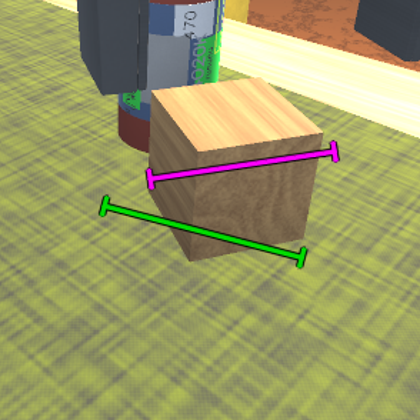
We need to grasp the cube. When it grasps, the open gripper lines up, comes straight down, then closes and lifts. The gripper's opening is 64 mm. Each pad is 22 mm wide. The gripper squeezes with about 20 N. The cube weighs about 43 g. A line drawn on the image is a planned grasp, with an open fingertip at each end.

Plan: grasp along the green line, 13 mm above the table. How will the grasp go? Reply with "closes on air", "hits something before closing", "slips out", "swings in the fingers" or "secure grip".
slips out
